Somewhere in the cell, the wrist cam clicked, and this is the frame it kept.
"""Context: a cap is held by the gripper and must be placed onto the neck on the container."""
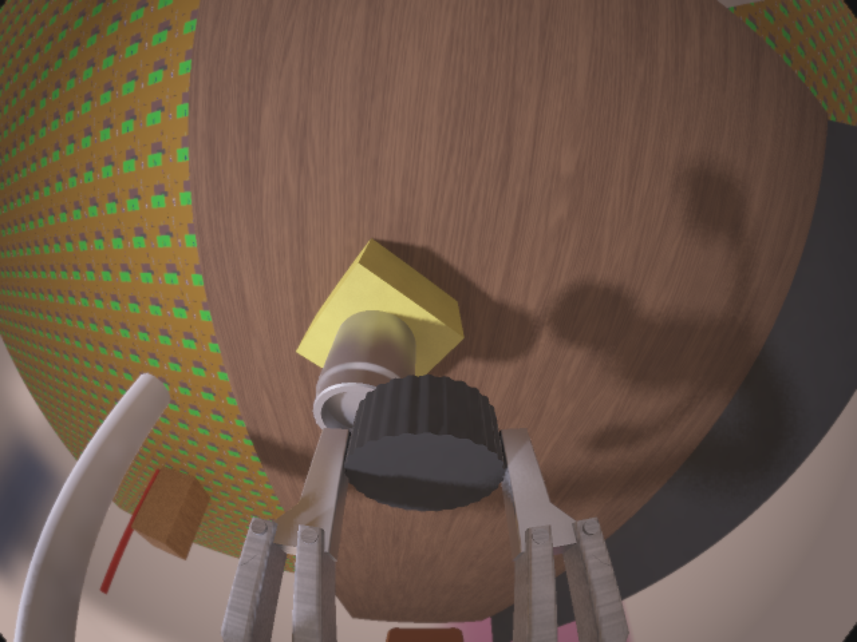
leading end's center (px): [425, 425]
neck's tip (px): [360, 420]
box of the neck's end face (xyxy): [314, 385, 407, 448]
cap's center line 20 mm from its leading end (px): [424, 474]
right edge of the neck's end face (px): [406, 426]
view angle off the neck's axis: 49 degrees
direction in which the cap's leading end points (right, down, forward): [0.02, -0.54, 0.84]
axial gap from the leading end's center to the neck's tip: 22.0 mm
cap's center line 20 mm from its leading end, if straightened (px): [426, 472]
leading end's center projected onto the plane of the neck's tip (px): [425, 384]
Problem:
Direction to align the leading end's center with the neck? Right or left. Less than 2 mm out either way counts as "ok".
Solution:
left
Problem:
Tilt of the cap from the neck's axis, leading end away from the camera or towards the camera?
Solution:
towards
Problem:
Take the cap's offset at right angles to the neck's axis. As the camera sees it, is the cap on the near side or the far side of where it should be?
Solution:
the near side
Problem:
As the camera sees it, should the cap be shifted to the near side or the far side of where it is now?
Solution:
the far side
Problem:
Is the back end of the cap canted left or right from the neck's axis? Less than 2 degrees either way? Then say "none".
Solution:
none
